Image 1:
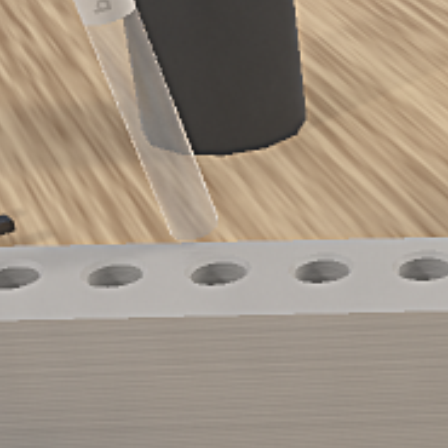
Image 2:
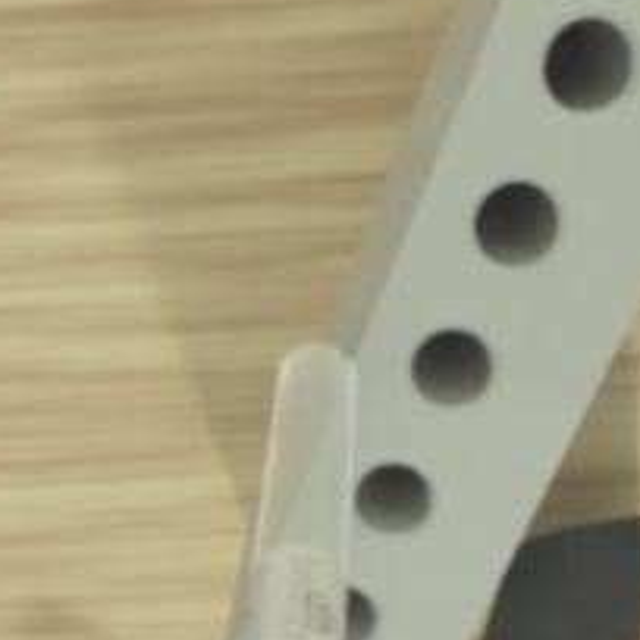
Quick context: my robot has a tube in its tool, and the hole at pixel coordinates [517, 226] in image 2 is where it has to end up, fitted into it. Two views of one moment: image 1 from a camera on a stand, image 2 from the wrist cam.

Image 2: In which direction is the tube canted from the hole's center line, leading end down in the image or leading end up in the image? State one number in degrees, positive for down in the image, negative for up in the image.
-12

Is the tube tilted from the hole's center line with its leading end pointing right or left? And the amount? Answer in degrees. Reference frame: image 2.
Right, 1°

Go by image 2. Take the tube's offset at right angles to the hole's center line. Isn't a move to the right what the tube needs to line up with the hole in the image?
Yes

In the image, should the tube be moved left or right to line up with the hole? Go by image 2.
Right

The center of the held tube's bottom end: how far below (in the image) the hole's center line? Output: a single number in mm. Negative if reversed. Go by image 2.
+20.8
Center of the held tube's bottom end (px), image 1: (195, 229)
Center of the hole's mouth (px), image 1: (321, 267)
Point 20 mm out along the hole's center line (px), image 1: (312, 181)
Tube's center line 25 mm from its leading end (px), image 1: (155, 128)
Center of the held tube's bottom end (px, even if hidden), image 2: (318, 373)
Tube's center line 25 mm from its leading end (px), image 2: (309, 464)
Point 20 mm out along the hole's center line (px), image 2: (533, 255)
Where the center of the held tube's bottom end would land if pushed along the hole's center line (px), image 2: (318, 371)
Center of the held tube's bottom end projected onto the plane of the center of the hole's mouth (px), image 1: (196, 234)

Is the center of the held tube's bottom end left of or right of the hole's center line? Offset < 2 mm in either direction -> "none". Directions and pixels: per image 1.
Left

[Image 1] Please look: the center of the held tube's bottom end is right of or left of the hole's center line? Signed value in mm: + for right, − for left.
-26.0

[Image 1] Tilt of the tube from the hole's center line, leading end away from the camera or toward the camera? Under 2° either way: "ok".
ok
